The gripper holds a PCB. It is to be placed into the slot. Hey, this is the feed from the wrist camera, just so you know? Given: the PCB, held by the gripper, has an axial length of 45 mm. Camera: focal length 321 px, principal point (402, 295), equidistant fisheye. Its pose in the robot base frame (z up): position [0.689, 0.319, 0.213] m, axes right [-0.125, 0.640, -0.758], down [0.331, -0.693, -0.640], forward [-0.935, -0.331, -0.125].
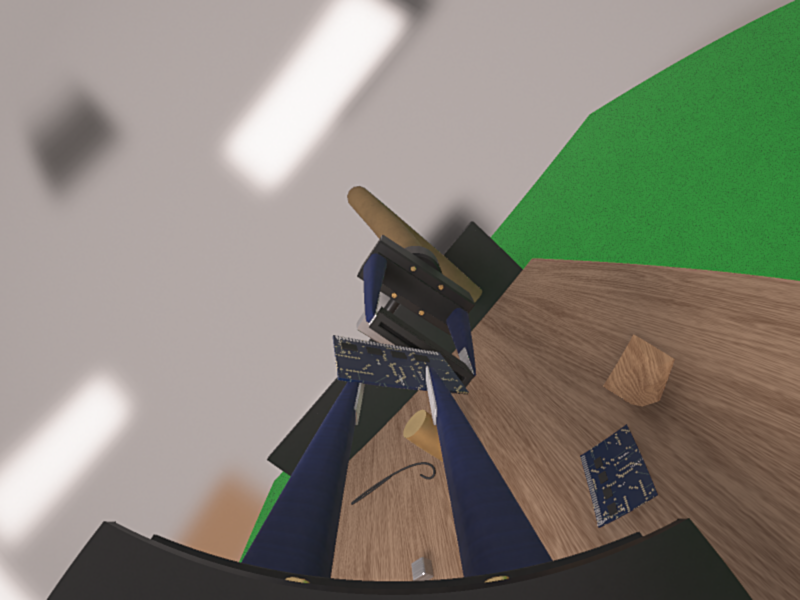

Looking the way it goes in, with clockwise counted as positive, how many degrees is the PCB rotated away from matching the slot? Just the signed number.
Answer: -20

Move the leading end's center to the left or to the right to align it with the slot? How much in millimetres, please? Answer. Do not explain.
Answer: right, 22 mm

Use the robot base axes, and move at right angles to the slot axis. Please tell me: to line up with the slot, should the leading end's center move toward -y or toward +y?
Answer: +y

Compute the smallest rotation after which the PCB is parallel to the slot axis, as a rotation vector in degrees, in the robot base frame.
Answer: [5, -18, 2]

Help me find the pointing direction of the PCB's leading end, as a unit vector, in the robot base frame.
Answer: [-0.93, -0.25, 0.27]

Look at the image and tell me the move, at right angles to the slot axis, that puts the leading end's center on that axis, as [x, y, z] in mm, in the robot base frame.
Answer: [-0.8, 7.2, -23.1]

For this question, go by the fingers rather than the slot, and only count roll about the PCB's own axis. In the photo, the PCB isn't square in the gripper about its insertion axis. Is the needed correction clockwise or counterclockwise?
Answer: Counterclockwise

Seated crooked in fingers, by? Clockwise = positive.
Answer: +17°

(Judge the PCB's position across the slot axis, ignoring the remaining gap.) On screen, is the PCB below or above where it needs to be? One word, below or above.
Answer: above

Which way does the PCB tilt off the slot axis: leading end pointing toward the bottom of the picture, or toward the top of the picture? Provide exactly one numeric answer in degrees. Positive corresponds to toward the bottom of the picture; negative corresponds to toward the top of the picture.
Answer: -14

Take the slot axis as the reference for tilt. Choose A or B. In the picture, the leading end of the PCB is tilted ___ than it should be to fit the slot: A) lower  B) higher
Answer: B

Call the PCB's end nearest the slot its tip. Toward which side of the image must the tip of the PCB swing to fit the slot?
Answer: Right

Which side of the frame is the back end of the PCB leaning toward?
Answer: Right

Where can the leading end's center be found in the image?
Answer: (388, 345)

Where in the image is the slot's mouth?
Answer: (423, 353)

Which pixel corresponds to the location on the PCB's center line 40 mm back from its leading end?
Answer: (405, 382)

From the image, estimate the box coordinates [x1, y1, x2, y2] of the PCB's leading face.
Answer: [334, 335, 437, 354]

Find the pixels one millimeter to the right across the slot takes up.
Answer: 1.5

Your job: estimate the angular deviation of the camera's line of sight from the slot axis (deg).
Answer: 16 deg

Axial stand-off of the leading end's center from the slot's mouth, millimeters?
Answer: 19 mm

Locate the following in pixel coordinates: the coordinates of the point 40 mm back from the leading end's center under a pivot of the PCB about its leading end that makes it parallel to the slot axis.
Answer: (386, 365)

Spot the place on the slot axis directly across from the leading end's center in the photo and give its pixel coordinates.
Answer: (426, 361)
